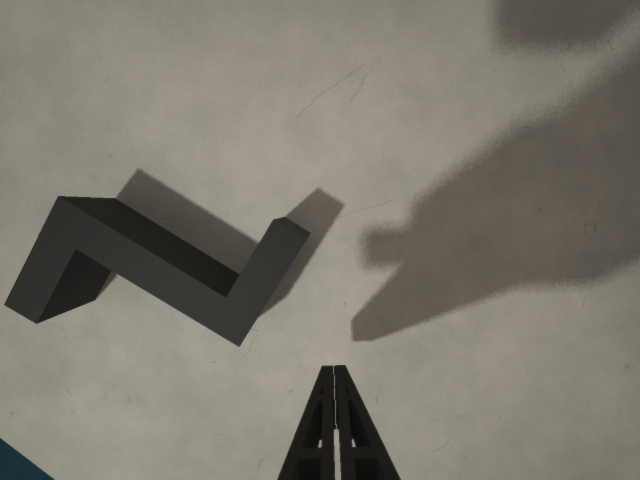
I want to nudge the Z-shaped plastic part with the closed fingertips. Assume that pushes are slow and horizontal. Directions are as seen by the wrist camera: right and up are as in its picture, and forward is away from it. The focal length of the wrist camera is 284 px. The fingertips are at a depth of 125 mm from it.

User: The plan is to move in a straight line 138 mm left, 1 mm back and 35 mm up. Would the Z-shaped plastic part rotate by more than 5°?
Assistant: Yes
